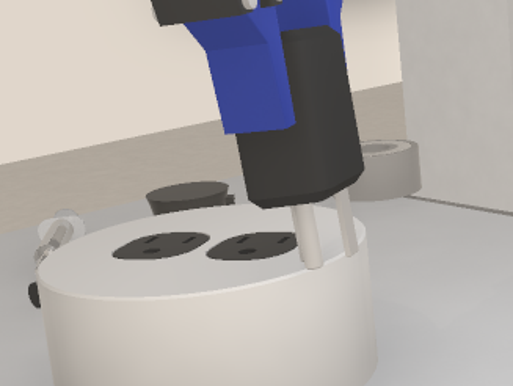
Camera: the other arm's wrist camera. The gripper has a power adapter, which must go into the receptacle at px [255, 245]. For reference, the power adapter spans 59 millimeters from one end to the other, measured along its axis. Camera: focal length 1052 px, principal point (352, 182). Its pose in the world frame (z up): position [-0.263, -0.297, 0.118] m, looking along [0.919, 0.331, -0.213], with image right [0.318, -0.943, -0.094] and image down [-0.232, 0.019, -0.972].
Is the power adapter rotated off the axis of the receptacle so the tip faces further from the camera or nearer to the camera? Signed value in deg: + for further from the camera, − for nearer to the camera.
-5

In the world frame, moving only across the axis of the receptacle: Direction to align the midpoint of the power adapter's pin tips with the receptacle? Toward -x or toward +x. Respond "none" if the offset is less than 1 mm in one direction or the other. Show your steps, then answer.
Move to the right ≈ -17.5 mm, along [0.40, -0.91, 0.00]
Move further from the camera ≈ 28.3 mm, along [0.91, 0.40, 0.00]
x: -17.5 × 0.4 + 28.3 × 0.91 = 18.8 mm
=> +x

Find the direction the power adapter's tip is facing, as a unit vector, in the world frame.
[-0.05, -0.11, -0.99]

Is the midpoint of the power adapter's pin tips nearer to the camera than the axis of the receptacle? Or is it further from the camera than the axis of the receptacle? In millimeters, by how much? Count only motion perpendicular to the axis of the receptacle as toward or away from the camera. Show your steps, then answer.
Tip at (323, 261), receptacle at (255, 245)
Gap along the axis ≈ 1.2 mm
Pushed straight in, it lands at (323, 266)
Its miss has a component of 28.7 px nearer to the camera
Scale that way ≈ 1.01 px/mm
Offset = 28.7 / 1.01 = 28.4 mm
=> nearer, 28.4 mm

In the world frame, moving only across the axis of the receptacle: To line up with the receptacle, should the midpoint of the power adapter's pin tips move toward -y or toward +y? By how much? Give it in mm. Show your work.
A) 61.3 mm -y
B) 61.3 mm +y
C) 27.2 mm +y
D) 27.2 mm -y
Move to the right ≈ -17.5 mm, along [0.40, -0.91, 0.00]
Move further from the camera ≈ 28.3 mm, along [0.91, 0.40, 0.00]
y: -17.5 × -0.91 + 28.3 × 0.4 = 27.2 mm
=> C

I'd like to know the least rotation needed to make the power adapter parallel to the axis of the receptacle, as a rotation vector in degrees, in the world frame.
[6, -3, 0]

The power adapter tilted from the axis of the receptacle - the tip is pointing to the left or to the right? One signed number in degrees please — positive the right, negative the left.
4

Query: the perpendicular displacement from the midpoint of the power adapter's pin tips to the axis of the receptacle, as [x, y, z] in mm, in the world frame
[18.8, 27.5, 0.0]
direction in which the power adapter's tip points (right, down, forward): [0.18, 0.98, 0.13]
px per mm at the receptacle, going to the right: 3.5
